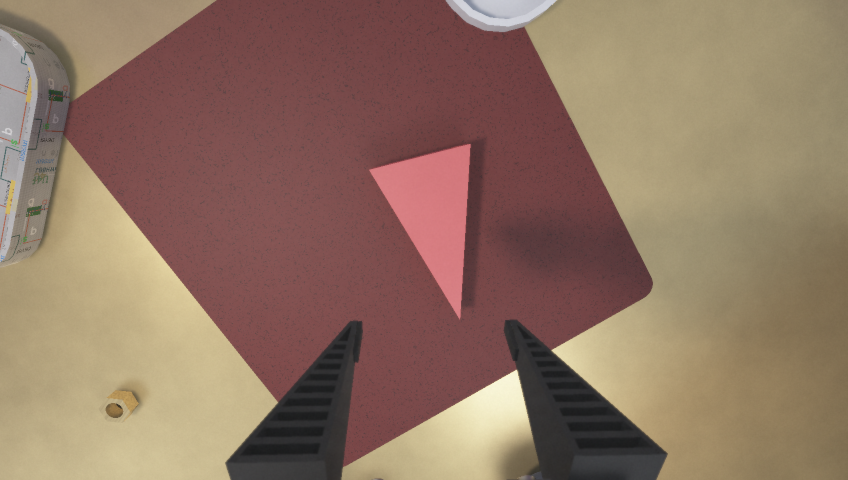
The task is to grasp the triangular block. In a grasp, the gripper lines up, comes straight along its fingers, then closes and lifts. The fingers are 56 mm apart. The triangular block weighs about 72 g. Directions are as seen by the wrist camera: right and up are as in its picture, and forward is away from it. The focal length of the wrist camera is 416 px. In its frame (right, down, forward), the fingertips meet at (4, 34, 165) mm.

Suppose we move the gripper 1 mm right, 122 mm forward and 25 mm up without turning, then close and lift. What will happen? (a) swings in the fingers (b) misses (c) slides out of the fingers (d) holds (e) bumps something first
d

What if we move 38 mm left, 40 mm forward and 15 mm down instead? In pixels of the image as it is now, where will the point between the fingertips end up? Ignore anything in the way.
(354, 338)

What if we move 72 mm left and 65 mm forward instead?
(301, 301)
